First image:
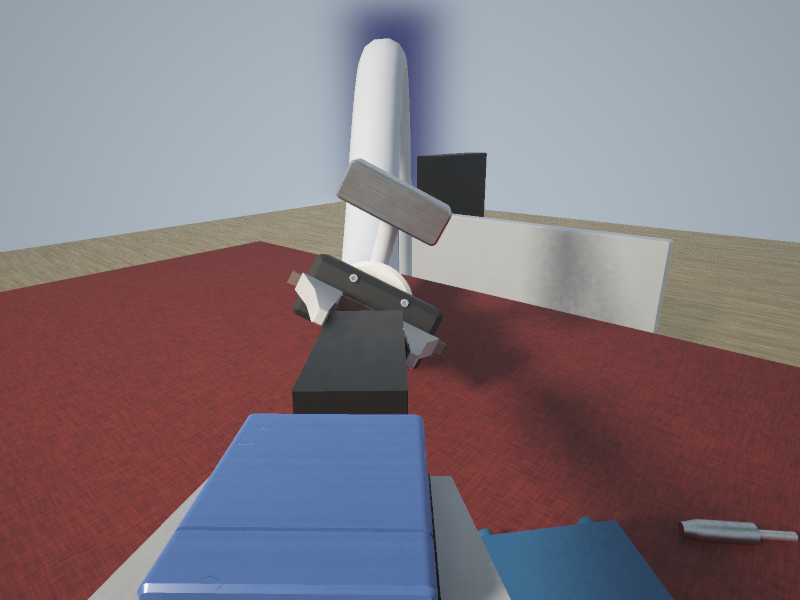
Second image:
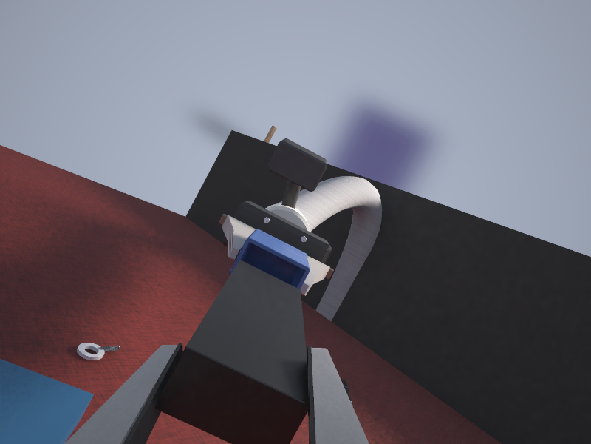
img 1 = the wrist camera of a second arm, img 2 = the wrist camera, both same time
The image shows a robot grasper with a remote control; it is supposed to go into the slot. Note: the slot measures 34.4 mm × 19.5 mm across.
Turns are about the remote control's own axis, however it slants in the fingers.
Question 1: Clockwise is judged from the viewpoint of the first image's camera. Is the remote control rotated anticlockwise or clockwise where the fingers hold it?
Anticlockwise
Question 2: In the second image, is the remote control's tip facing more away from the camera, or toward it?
Away
